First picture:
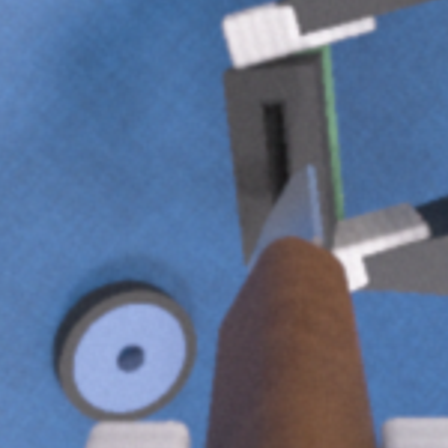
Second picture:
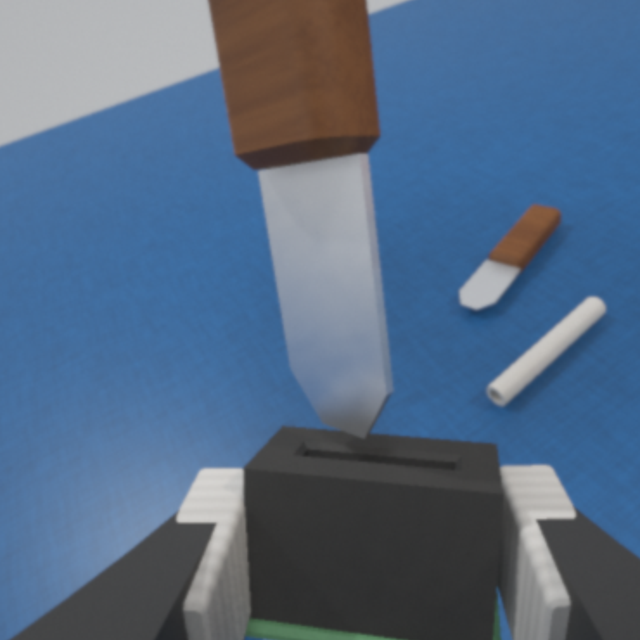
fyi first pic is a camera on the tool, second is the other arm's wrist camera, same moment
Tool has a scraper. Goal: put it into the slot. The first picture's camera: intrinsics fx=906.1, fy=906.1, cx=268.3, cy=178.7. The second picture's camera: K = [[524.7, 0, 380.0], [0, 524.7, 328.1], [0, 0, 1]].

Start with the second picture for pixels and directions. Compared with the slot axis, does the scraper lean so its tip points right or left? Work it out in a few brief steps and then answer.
Tip at (344, 430)
50 mm back along its center line: (292, 54)
If it were straight, that would be at (347, 60)
The difference has a component of 52.5 px left
At about 8.1 px/mm, that's 52.5 / 8.1 = 6.5 mm
Its back end leans asin(6.5 / 50) = 7° that way, so its tip points right
So: Right

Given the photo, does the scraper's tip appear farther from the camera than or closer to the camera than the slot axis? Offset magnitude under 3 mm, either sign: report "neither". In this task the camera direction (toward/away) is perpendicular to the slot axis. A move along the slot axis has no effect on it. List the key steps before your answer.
The second picture: tip at (344, 430), slot at (378, 455)
The first picture: tip at (280, 200), slot at (277, 167)
Let g be the gap along the axis, d the offset away from the second picture's camera, and s the offset to the right in the second picture
s ≈ -4.9 mm
In the second picture it looks 3.5 mm out along the axis: 0.91 g + 0.42 d + 0.01 s = 3.5
In the first picture it looks 2.8 mm across the axis (right is positive): -0.75 d - 0.66 s = 2.8
Solving: g = 3.6 mm, d = 0.6 mm
So: neither

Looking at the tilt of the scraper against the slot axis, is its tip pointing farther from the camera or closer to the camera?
Farther

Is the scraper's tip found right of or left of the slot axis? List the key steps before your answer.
Tip at (344, 430), slot at (378, 455)
Gap along the axis ≈ 3.6 mm
Pushed straight in, it lands at (344, 453)
Its miss has a component of 33.7 px left
Scale that way ≈ 6.81 px/mm
Offset = 33.7 / 6.81 = 4.9 mm
So: Left

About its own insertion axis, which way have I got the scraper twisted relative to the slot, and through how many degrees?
Clockwise, through 34 degrees.

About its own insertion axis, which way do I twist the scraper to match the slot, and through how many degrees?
Counterclockwise, through 34 degrees.
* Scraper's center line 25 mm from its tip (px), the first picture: (281, 260)
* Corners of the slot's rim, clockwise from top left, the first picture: (261, 105), (281, 103), (294, 228), (274, 230)
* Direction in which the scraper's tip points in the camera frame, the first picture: [0.01, -0.33, 0.94]
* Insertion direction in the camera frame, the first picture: [0.11, -0.23, 0.97]
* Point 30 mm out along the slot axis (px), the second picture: (382, 248)
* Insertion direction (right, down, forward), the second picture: [-0.02, 0.98, 0.19]
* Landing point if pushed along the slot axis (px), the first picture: (282, 195)

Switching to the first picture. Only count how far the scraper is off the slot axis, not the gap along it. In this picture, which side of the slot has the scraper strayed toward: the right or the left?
It has strayed toward the right.

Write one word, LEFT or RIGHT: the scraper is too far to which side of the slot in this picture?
RIGHT

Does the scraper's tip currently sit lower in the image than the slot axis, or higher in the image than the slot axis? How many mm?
4.9 mm lower

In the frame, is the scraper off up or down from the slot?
down
